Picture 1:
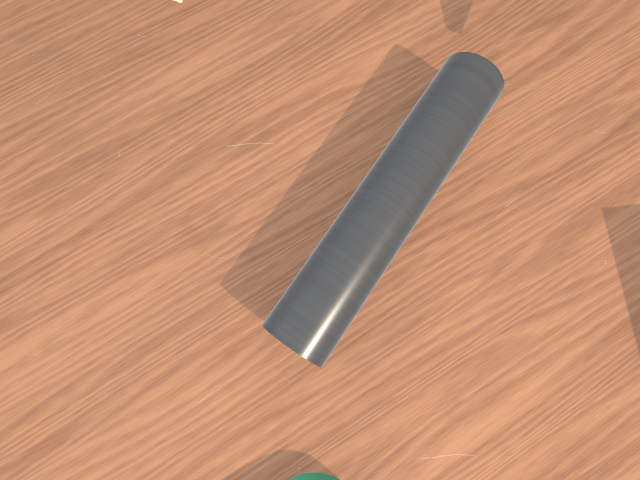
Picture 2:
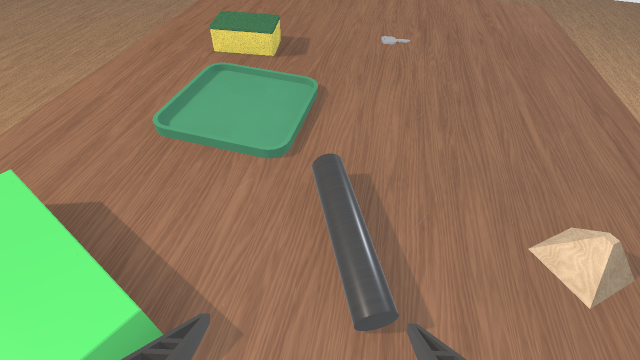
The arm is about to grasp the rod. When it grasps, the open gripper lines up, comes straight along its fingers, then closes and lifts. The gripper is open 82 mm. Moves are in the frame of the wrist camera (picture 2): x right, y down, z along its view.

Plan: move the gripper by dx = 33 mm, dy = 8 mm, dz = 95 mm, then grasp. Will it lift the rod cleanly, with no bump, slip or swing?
Yes.

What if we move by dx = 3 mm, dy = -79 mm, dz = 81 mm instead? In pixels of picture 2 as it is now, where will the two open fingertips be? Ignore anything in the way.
(255, 147) and (378, 154)

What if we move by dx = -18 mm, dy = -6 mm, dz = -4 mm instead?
(162, 306) and (365, 316)

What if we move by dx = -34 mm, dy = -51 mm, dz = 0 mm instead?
(128, 195) and (326, 206)

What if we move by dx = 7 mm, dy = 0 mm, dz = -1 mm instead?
(226, 319) and (425, 329)

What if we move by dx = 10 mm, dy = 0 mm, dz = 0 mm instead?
(234, 318) and (431, 328)

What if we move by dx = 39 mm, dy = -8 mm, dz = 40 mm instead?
(307, 272) and (459, 280)

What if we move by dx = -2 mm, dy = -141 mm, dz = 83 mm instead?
(249, 54) and (371, 61)
